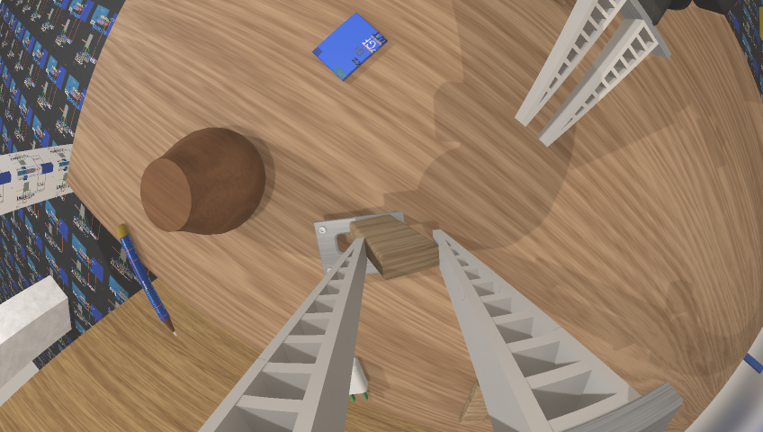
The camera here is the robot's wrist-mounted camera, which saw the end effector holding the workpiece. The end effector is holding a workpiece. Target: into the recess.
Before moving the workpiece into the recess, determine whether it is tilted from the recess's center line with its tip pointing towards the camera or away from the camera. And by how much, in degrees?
6.3° away

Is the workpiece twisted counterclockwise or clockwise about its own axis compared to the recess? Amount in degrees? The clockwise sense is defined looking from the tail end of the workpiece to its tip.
0.5° clockwise

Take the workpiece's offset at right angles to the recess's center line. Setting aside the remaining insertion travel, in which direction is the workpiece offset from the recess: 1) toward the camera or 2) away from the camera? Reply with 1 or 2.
1

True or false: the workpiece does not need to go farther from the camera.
False

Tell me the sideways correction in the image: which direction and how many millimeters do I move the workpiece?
Left, 5.2 mm

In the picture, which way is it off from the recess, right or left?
right

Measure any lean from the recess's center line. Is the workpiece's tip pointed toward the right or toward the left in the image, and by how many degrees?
Toward the left, 18.2°

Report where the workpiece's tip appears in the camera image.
[371, 226]

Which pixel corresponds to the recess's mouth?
[359, 242]

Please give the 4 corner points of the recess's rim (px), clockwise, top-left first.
[335, 235], [380, 230], [382, 248], [338, 253]

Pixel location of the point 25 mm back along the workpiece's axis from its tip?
[384, 237]

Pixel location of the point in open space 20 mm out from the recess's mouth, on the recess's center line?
[355, 253]

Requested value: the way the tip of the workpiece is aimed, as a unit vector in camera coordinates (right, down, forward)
[-0.31, -0.21, 0.93]

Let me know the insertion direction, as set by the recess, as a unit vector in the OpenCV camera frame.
[0.02, -0.25, 0.97]

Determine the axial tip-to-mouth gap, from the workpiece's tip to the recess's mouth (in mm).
6.9

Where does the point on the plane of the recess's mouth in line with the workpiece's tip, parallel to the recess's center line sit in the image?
[371, 222]
